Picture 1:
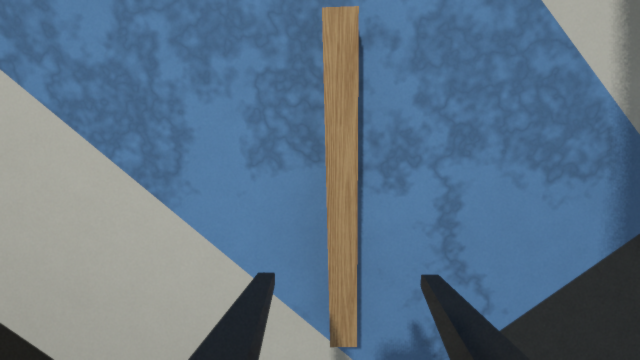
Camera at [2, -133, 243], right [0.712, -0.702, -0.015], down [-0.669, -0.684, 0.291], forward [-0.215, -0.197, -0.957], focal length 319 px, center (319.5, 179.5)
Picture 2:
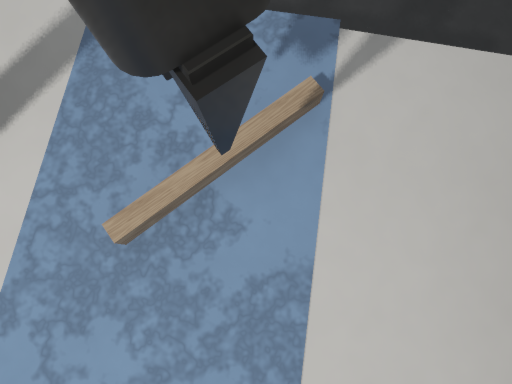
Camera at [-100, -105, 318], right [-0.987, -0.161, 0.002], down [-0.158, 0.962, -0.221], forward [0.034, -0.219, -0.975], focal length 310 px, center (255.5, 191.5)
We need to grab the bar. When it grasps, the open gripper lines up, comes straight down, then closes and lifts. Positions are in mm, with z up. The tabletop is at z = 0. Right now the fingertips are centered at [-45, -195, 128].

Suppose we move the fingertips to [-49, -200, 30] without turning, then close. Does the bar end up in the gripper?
No

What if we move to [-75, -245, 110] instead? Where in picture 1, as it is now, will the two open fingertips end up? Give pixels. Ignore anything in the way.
[311, 352] and [427, 354]

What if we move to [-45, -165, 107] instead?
[235, 209] and [365, 211]

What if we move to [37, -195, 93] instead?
[406, 126] and [536, 127]
